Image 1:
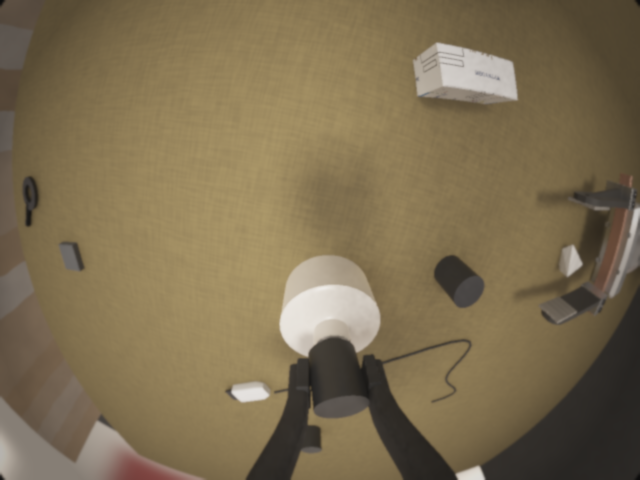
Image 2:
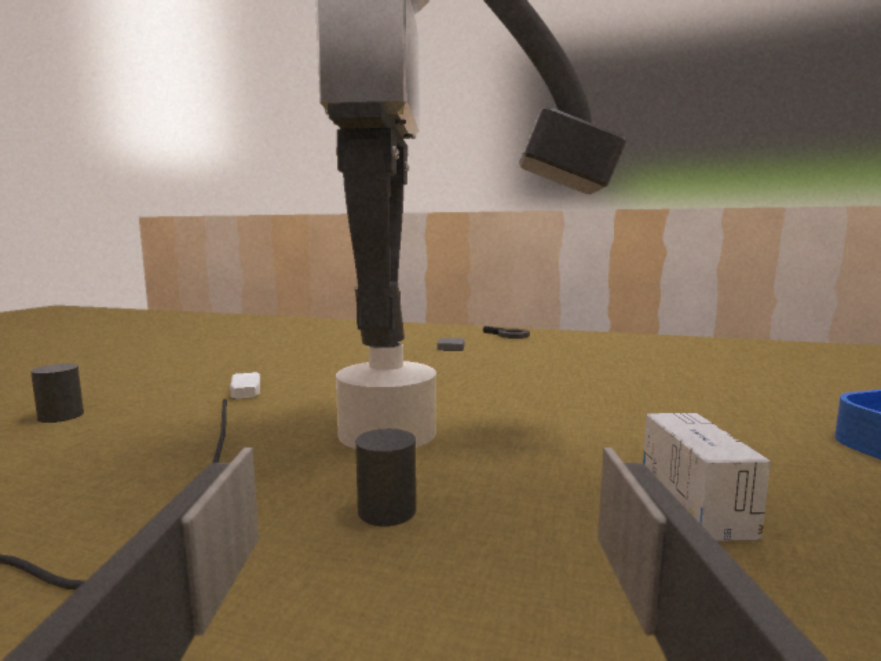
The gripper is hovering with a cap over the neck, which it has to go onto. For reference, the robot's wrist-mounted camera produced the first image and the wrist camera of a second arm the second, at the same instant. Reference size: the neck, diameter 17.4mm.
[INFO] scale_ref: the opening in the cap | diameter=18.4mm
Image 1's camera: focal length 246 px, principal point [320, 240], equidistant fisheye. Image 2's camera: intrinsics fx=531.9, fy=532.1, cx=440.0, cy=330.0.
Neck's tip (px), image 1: [333, 348]
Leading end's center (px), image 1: [331, 353]
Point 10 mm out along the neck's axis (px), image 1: [334, 364]
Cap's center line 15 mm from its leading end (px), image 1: [336, 380]
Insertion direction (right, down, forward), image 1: [-0.03, -0.36, 0.93]
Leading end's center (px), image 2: [383, 340]
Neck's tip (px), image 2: [385, 344]
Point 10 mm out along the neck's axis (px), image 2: [385, 324]
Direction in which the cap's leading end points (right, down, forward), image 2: [0.10, 0.97, 0.24]
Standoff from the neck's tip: 2.0 mm
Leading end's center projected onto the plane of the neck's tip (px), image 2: [383, 344]
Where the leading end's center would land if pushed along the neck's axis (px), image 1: [331, 350]
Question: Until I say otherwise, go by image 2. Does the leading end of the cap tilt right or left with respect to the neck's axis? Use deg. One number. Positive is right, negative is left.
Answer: 6
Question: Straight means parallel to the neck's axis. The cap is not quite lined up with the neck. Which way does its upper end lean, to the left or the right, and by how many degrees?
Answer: To the left, 6°
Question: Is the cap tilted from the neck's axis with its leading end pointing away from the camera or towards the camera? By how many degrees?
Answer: 3° away
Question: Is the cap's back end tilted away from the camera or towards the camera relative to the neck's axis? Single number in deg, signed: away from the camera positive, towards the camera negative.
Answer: -3
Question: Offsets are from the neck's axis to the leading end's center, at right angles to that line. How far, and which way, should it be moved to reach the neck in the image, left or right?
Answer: 1.2 mm right
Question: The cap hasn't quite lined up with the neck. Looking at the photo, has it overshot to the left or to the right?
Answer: It has overshot to the left.
